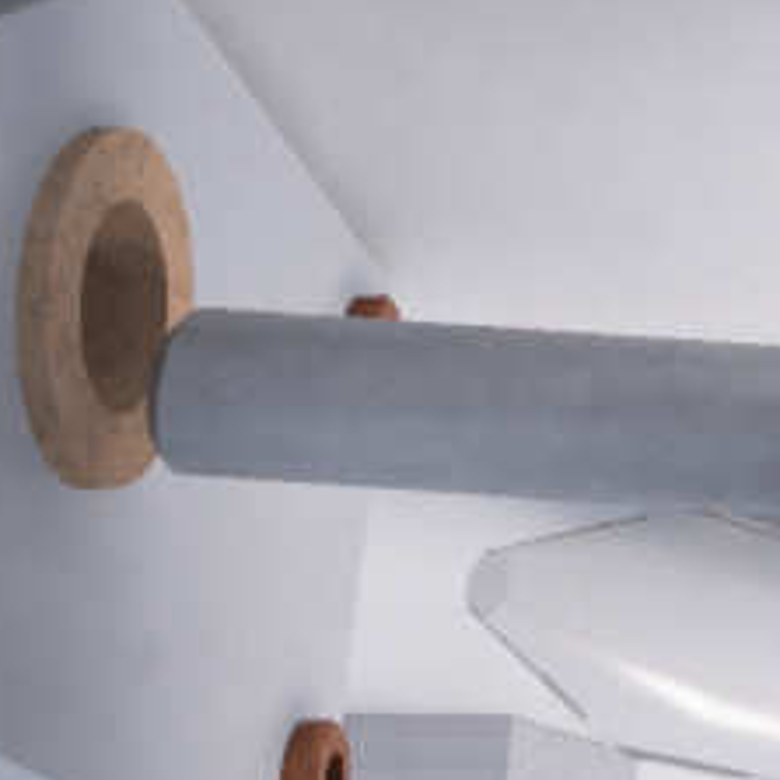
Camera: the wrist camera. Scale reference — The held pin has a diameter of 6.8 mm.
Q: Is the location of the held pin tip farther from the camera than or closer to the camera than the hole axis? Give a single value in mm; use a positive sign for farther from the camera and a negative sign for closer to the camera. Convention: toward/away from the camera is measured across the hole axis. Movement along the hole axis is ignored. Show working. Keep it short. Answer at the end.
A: Tip at (171, 389), hole at (125, 305)
Gap along the axis ≈ 2.4 mm
Pushed straight in, it lands at (114, 390)
Its miss has a component of 8.7 px closer to the camera
Scale that way ≈ 10.06 px/mm
Offset = 8.7 / 10.06 = 0.9 mm
Answer: -0.9
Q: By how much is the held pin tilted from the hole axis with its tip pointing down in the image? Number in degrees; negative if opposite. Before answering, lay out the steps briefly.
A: Tip at (171, 389)
20 mm back along its center line: (655, 421)
If it were straight, that would be at (657, 374)
The difference has a component of 47.5 px down in the image
At about 25.05 px/mm, that's 47.5 / 25.05 = 1.9 mm
Its tail end leans asin(1.9 / 20) = 5° that way, so its tip points up in the image
Answer: -5
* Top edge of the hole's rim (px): (129, 199)
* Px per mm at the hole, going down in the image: 24.4
